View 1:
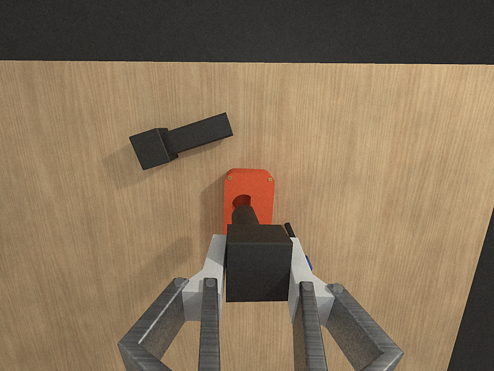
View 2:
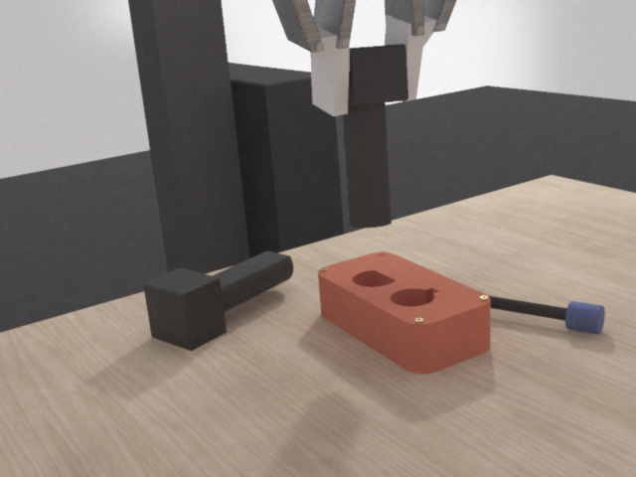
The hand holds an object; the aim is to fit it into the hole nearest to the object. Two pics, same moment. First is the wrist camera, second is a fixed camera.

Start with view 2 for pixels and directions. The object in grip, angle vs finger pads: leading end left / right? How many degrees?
4 deg left
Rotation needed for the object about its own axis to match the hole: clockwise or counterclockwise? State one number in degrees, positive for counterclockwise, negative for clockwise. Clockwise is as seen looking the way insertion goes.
0
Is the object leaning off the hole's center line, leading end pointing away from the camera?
no
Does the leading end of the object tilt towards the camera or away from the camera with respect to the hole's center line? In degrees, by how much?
5 deg towards
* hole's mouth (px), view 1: (243, 205)
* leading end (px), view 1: (244, 217)
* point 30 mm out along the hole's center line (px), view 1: (244, 216)
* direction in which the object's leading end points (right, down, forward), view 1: [-0.08, -0.17, 0.98]
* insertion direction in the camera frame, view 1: [-0.03, -0.25, 0.97]
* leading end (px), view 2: (370, 222)
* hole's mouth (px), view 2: (374, 278)
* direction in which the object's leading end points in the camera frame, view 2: [0.07, 0.97, 0.23]
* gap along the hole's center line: 34.0 mm
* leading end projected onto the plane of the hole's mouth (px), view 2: (374, 278)
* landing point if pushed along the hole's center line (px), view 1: (243, 205)
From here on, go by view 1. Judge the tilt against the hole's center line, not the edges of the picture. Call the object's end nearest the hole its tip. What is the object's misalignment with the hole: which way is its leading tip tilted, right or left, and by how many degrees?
Left, 3 degrees
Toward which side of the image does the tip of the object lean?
Left
